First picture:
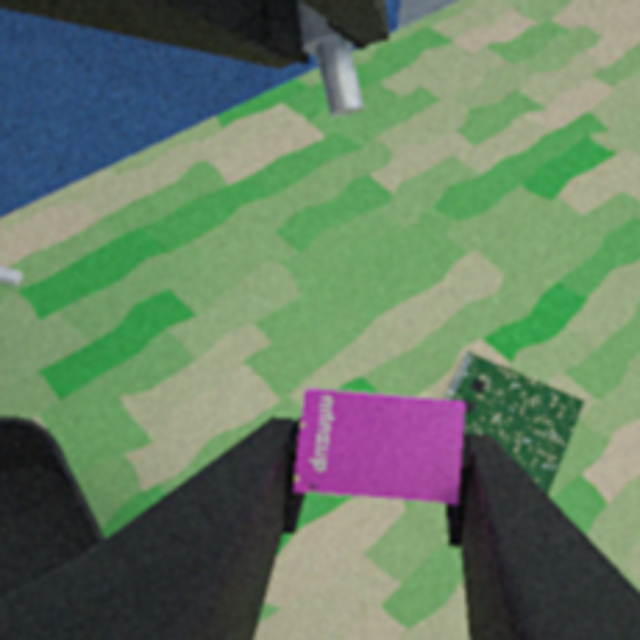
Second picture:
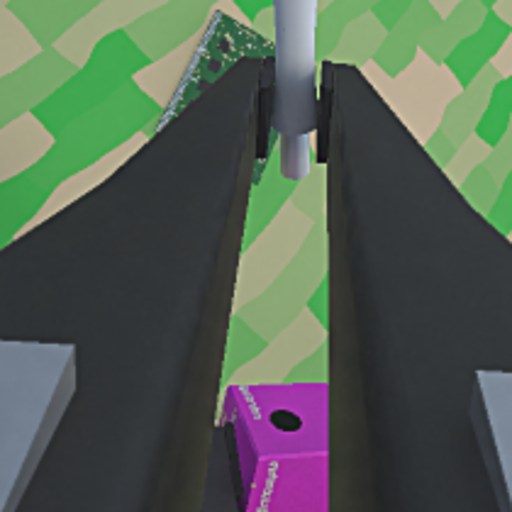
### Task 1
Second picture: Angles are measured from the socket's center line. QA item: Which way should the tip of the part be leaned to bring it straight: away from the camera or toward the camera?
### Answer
The tip should be leaned 20.9° toward the camera.

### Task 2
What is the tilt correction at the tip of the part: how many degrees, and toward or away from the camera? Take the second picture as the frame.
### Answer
20.9° toward the camera

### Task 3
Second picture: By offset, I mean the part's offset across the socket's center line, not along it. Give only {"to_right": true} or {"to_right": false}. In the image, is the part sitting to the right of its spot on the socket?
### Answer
{"to_right": false}

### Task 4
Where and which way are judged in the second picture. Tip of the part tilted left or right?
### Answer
Right
